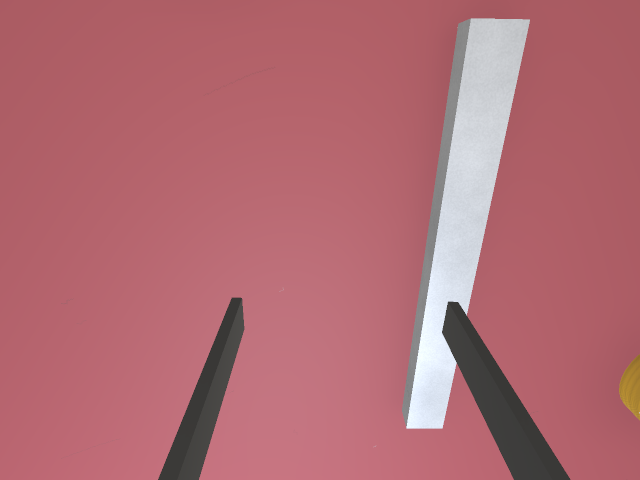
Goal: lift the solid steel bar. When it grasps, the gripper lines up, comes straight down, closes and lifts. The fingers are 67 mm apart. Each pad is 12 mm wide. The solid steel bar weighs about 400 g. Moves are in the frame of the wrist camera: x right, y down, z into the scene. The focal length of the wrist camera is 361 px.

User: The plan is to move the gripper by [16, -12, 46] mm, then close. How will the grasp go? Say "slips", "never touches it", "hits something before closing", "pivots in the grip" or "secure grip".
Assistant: hits something before closing

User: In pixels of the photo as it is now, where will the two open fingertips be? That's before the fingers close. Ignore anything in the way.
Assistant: [299, 265] and [444, 268]

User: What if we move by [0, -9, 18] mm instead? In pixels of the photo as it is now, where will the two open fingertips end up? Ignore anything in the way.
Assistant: [253, 279] and [427, 282]
